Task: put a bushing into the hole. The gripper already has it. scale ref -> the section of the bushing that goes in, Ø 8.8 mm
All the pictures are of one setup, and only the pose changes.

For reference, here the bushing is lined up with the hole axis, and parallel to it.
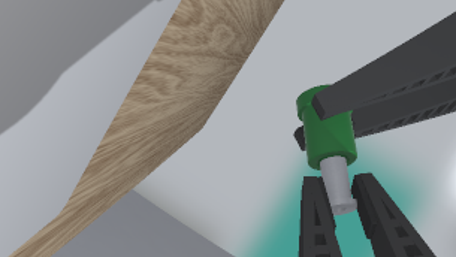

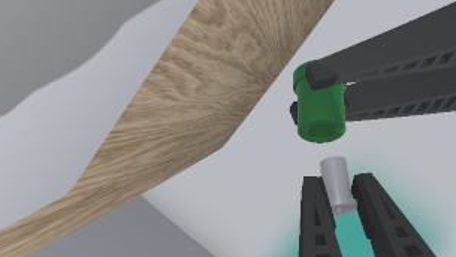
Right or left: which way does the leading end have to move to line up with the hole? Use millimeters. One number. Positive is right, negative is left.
-3.4
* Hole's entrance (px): (321, 131)
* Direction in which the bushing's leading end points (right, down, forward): [-0.01, -0.78, 0.63]

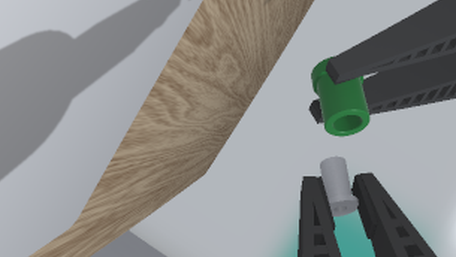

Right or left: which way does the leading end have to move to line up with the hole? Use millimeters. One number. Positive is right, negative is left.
7.6
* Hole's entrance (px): (347, 124)
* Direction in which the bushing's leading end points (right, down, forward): [-0.01, -0.69, 0.72]
